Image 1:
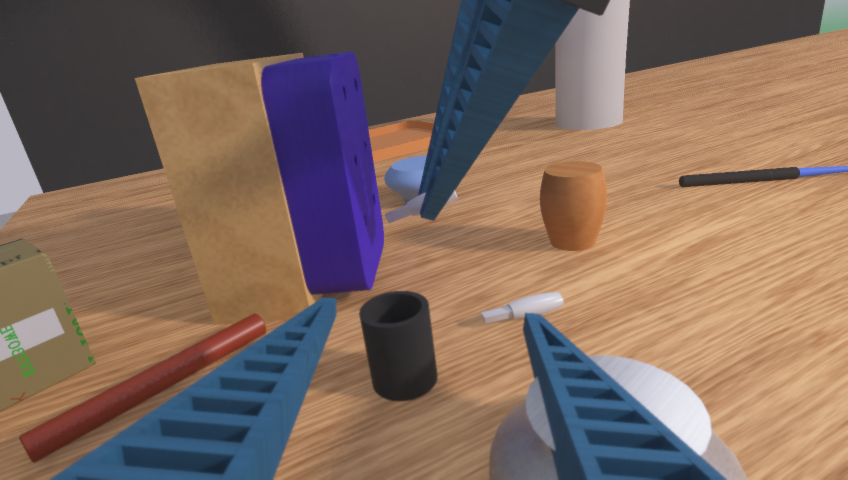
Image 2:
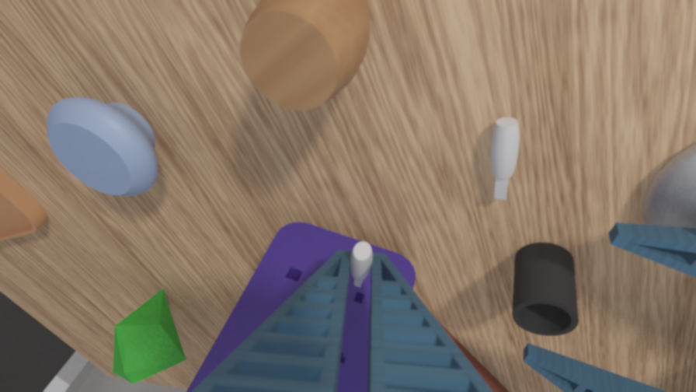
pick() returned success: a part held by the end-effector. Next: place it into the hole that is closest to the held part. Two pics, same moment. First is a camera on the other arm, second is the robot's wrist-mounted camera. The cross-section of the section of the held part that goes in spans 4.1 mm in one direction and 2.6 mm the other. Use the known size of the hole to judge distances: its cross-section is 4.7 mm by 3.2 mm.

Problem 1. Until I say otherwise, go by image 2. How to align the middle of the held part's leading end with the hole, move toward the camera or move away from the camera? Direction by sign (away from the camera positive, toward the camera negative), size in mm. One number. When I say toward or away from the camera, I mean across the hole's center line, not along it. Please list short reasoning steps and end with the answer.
Image 2: tip at [358, 281], hole at [359, 297]
Image 1: tip at [387, 218], hole at [365, 220]
Let g be the gap along the axis, d the offset away from image 2's camera, and s the offset to the right in image 2
s ≈ -1.8 mm
In image 2 it looks 5.5 mm out along the axis: 0.53 g + 0.85 d + 0.01 s = 5.5
In image 1 it looks 9.1 mm out along the axis: 0.98 g + 0.07 d - 0.17 s = 9.1
Solving: g = 8.9 mm, d = 0.9 mm
Answer: -0.9

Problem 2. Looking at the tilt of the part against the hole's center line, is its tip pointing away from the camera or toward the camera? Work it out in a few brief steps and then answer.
If it were straight, the part would be seen about 34° from end-on
It's seen about 18° from end-on
Its tail end leans 34 - 18 = 16° toward the camera, so its tip points away from the camera
Answer: away

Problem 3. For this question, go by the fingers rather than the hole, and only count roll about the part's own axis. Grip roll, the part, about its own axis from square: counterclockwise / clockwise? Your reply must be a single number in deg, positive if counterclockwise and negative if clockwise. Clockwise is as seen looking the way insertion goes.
-15

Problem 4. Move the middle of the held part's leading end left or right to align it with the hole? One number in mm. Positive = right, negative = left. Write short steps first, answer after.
Tip at [358, 281], hole at [359, 297]
Gap along the axis ≈ 8.9 mm
Pushed straight in, it lands at [355, 293]
Its miss has a component of 4.6 px left
Scale that way ≈ 2.53 px/mm
Offset = 4.6 / 2.53 = 1.8 mm
Answer: 1.8
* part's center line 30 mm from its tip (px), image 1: [451, 192]
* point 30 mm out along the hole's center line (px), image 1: [435, 213]
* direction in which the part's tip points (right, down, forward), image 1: [-0.92, 0.35, 0.17]
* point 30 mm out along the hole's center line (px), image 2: [372, 251]
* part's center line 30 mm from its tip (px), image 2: [362, 252]
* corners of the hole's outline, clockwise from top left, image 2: [357, 291], [364, 293], [361, 303], [353, 300]
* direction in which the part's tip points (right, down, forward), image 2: [-0.01, 0.48, 0.87]
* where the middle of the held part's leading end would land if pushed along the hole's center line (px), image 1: [366, 220]
